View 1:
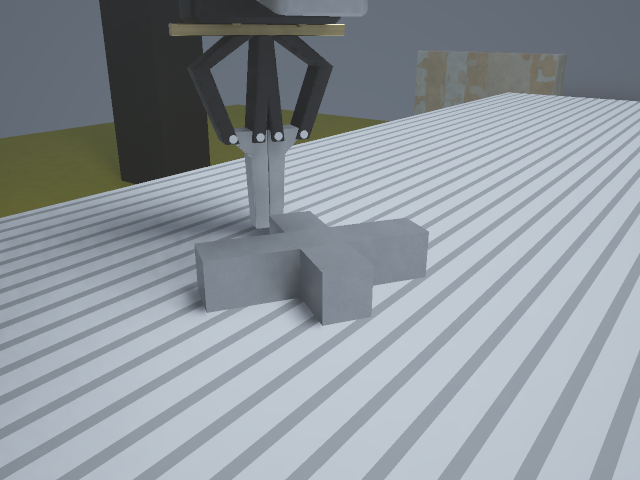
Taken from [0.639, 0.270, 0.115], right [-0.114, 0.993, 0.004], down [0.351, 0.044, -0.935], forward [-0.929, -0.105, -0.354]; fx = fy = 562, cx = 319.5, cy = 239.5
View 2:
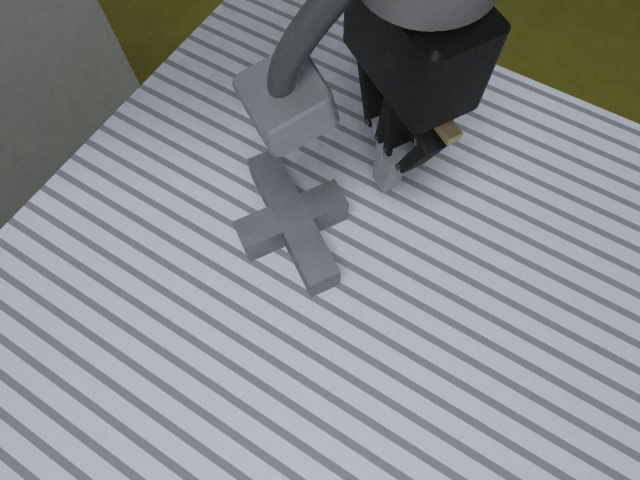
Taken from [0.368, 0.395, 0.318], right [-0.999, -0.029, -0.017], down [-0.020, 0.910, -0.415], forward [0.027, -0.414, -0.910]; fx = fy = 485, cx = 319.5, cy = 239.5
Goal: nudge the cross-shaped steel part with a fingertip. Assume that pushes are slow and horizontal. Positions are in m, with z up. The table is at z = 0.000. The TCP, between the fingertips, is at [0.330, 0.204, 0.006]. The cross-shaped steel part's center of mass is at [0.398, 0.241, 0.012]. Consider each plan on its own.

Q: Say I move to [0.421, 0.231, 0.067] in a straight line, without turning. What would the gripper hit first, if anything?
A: Nothing

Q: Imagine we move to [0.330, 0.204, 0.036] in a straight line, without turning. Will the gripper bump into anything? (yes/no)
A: no

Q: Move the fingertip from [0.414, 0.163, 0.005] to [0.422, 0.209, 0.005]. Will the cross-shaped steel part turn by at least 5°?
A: Yes.

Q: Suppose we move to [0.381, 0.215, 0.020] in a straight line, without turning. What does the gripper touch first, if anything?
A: The cross-shaped steel part

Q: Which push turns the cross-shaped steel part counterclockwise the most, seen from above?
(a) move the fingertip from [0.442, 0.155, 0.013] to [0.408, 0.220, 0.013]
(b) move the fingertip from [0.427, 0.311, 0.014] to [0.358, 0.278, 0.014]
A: (b)

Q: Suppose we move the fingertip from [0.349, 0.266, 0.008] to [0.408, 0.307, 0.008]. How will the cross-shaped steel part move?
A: It slides, and turns clockwise by about 45° (seen from above).

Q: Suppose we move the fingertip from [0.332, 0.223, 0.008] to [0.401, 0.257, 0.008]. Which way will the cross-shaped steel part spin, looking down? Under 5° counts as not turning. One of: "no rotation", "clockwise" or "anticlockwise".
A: clockwise

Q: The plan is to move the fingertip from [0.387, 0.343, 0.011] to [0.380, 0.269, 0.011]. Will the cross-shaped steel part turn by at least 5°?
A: Yes

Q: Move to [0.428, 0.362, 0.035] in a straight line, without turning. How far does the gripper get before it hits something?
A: About 0.037 m

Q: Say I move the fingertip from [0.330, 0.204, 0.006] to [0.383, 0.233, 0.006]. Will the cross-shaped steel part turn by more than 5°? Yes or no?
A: No

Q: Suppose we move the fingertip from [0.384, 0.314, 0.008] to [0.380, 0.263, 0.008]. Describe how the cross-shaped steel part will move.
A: It slides, and turns counterclockwise by about 15° (seen from above).

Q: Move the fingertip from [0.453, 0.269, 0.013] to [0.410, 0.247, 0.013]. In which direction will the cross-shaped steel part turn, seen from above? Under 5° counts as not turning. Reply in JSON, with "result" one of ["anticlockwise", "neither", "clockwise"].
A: {"result": "neither"}

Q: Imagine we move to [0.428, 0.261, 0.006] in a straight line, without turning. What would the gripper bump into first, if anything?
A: The cross-shaped steel part

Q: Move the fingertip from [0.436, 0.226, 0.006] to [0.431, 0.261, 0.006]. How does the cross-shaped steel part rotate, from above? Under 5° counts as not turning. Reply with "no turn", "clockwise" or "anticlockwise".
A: anticlockwise

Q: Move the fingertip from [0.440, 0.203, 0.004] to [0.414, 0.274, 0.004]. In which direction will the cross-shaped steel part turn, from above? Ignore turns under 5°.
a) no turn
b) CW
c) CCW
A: c

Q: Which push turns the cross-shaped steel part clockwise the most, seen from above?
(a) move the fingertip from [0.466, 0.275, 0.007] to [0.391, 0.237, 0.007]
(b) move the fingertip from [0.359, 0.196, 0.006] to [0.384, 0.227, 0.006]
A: (b)
